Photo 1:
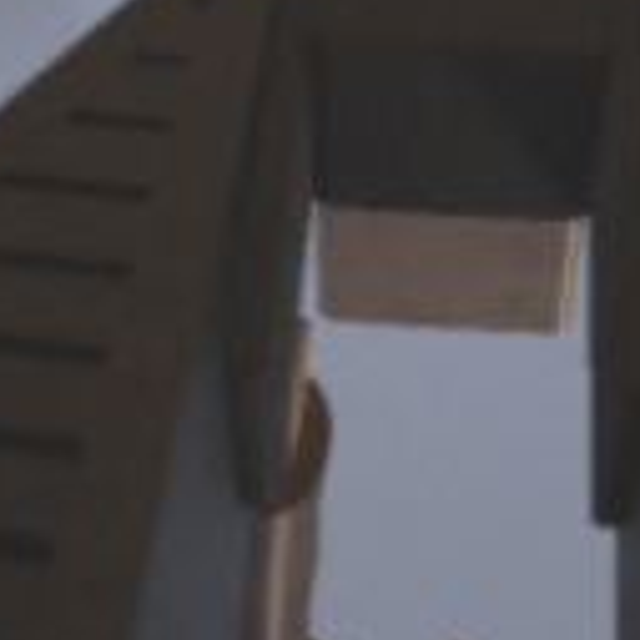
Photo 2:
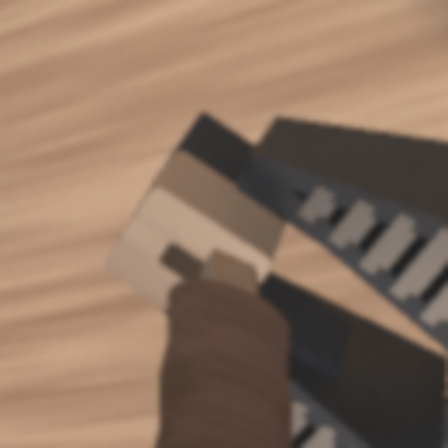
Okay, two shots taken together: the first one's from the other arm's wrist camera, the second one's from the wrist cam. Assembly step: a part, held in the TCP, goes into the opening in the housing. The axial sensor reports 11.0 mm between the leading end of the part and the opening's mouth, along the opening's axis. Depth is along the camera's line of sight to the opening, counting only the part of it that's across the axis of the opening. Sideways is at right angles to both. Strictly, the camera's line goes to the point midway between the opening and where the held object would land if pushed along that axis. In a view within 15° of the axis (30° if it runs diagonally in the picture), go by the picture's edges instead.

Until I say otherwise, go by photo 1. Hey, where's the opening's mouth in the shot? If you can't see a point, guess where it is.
(450, 212)
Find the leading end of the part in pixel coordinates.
(282, 342)
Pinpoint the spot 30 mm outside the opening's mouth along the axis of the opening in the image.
(436, 459)
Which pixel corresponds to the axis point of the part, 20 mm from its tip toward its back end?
(267, 531)
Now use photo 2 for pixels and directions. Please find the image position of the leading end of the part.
(230, 266)
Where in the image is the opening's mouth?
(185, 265)
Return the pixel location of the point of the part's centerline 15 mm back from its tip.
(228, 346)
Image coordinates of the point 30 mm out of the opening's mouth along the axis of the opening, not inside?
(114, 409)
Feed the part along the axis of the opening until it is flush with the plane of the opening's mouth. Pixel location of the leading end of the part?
(249, 220)
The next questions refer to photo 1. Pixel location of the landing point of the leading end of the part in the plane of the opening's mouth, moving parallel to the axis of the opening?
(275, 240)
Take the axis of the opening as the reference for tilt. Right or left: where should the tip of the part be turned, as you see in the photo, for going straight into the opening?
left
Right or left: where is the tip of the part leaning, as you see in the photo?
right
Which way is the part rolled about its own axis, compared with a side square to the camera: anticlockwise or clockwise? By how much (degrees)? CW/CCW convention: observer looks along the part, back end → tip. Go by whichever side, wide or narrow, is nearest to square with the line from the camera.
6.9° anticlockwise
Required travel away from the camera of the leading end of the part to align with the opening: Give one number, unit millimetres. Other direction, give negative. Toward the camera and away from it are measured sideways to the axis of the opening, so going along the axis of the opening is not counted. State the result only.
2
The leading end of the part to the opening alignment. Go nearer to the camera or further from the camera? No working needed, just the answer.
Further
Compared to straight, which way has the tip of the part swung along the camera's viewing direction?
Away from the camera
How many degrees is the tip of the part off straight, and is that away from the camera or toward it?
10.1°, away from the camera
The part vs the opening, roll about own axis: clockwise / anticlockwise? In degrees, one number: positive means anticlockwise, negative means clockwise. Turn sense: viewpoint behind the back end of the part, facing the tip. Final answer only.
4.1
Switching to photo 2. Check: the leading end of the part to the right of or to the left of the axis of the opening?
Right
